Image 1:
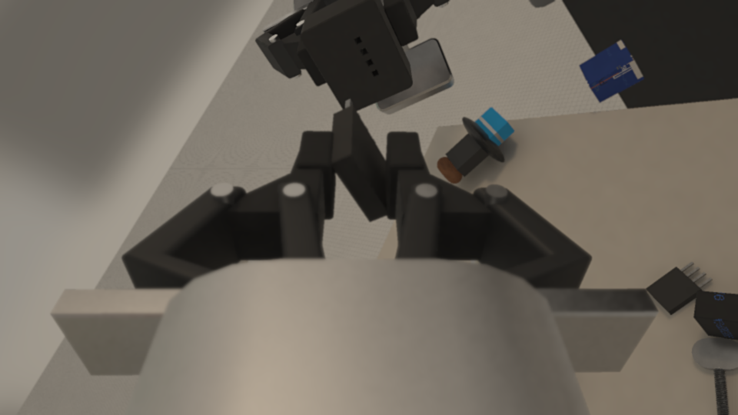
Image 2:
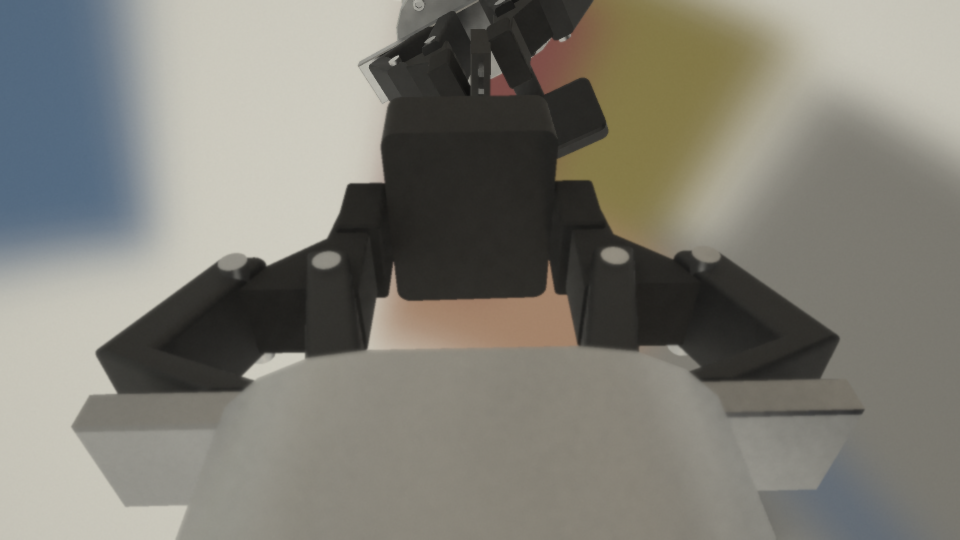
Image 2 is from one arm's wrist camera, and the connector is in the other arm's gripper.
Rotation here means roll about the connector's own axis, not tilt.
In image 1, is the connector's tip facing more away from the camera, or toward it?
away
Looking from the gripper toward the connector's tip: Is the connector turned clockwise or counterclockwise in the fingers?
counterclockwise
